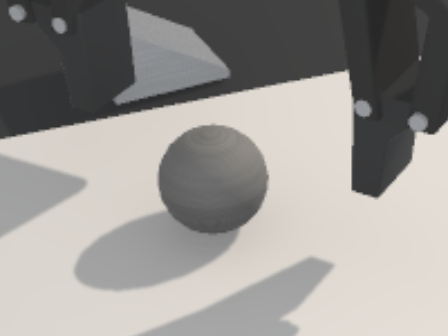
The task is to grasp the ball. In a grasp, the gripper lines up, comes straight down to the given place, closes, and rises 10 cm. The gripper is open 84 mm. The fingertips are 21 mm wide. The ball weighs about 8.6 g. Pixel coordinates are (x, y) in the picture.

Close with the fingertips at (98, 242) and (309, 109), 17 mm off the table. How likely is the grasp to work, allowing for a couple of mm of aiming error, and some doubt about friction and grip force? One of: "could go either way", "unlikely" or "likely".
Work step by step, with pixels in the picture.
Way in: clear.
The fingers overlap it by 13 mm from their tips.
Width at the pads: 29 mm
Once gripped, the pads press on it about 10° from head-on.
Weight: about 8.6 g
Center of mass: (213, 179), 0 mm horizontally from the middle of where it's gripped
The pads can hold that.
Answer: likely
